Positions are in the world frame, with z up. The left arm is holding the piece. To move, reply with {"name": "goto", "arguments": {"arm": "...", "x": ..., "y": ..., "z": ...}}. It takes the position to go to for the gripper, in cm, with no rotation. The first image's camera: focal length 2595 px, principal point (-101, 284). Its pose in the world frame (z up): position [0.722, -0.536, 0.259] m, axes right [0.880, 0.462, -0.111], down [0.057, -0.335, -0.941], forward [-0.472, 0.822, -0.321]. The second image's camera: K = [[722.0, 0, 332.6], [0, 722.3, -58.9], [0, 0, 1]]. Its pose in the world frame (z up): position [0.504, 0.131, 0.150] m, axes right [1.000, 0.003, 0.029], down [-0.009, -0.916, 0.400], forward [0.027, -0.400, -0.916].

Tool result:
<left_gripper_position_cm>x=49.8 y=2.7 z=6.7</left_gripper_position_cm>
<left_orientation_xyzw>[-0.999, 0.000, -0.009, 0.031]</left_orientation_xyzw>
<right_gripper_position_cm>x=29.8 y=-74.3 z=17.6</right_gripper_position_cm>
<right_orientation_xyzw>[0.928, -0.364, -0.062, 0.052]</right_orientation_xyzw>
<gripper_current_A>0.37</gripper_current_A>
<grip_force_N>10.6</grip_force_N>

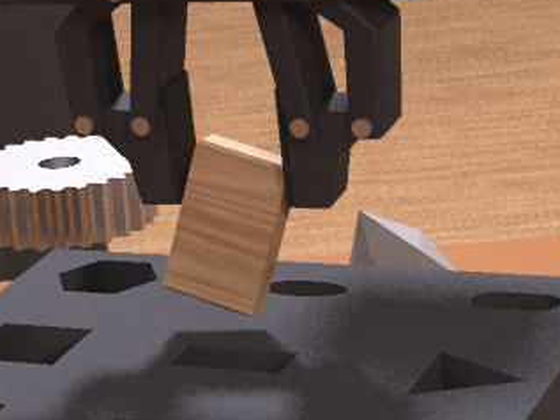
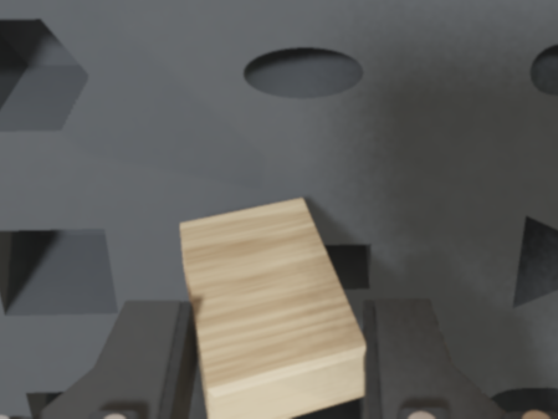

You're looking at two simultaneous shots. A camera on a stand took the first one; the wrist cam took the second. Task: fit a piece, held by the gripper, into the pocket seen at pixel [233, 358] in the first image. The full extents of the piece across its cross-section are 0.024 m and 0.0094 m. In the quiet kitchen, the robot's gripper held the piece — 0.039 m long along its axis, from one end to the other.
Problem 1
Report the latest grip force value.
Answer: 10.6 N
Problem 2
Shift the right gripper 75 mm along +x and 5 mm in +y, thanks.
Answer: {"name": "goto", "arguments": {"arm": "right", "x": 37.3, "y": -73.8, "z": 17.6}}
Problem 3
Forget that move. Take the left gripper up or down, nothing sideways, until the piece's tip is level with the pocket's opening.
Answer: {"name": "goto", "arguments": {"arm": "left", "x": 49.8, "y": 2.7, "z": 6.0}}
